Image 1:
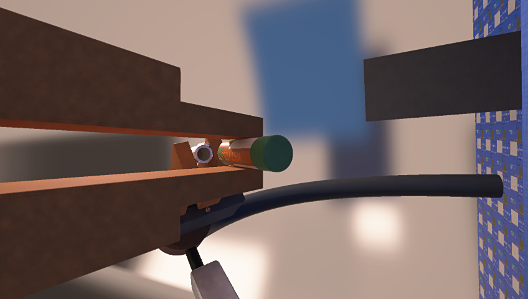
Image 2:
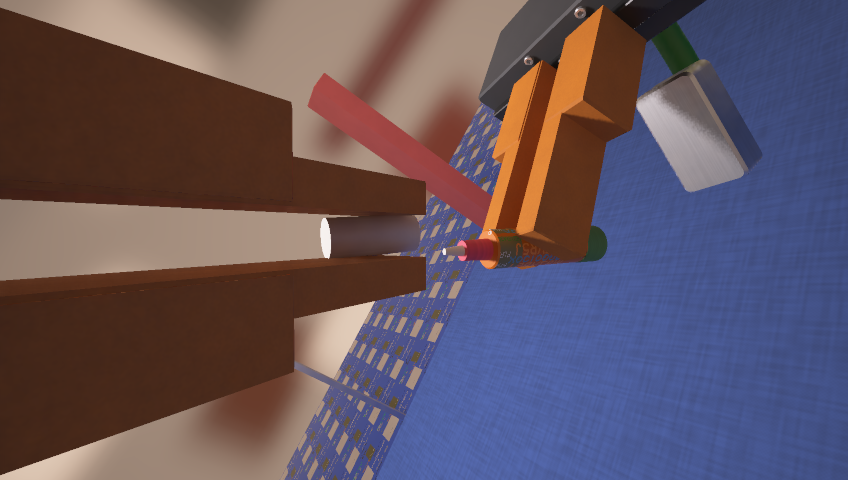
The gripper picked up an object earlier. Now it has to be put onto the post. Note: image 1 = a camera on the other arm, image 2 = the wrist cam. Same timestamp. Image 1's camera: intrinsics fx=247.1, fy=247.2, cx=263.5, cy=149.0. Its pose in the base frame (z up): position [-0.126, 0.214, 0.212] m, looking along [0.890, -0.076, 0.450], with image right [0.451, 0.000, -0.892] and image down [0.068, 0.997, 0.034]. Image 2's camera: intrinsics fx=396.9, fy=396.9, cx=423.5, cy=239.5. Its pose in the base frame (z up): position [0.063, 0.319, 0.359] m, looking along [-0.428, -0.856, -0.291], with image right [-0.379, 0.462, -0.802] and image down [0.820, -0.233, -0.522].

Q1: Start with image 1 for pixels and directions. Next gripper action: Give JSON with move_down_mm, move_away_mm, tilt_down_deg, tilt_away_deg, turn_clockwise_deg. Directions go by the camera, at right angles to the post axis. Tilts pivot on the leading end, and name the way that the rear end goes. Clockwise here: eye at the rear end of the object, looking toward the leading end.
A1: {"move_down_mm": -1.3, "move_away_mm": 6.9, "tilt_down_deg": -1, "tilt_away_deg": -2, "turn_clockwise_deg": 0}
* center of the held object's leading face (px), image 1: [203, 154]
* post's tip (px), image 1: [219, 152]
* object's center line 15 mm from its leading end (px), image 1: [199, 154]
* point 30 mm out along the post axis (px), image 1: [206, 152]
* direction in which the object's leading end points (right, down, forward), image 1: [0.45, -0.03, -0.89]
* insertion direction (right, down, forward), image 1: [0.49, -0.01, -0.87]
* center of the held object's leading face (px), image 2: [412, 232]
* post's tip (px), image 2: [444, 251]
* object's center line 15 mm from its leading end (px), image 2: [370, 235]
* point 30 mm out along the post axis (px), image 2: [360, 256]
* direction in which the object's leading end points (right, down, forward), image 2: [0.89, -0.07, 0.46]
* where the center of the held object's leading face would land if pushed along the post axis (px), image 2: [443, 231]
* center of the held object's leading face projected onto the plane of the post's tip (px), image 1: [208, 154]
